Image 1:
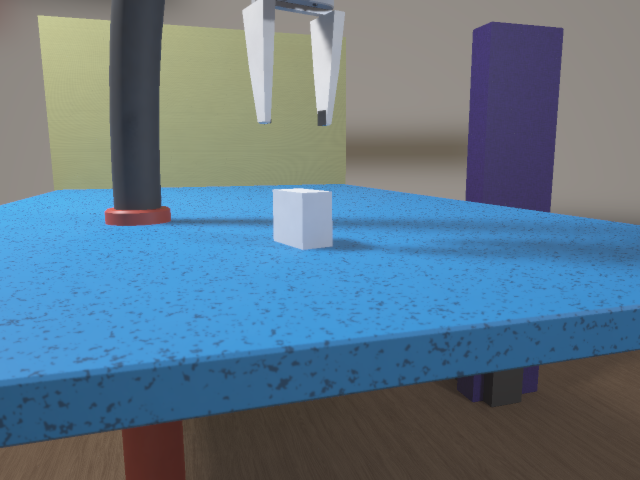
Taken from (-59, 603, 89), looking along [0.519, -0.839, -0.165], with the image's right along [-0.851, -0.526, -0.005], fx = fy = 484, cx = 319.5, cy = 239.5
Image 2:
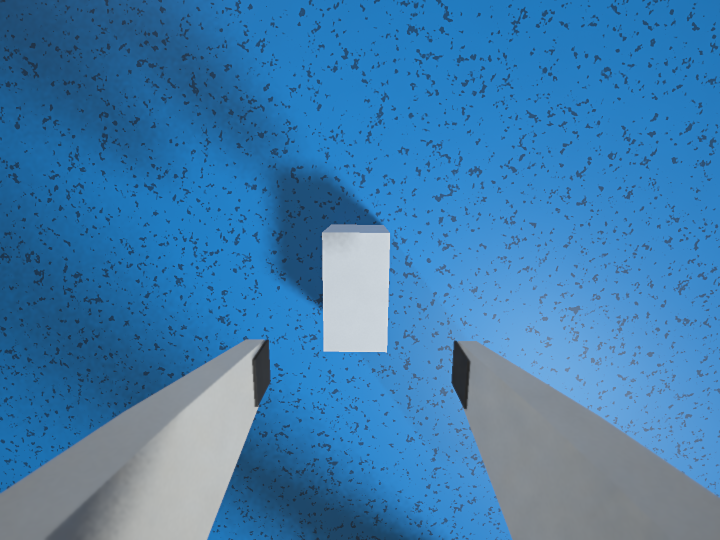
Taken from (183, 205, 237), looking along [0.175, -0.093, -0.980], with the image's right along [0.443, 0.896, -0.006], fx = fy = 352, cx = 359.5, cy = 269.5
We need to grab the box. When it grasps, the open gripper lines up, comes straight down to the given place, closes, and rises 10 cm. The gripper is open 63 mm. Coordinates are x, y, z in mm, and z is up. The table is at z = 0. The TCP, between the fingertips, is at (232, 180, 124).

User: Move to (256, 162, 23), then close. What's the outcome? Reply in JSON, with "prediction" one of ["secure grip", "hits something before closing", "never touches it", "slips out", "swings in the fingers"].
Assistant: {"prediction": "secure grip"}
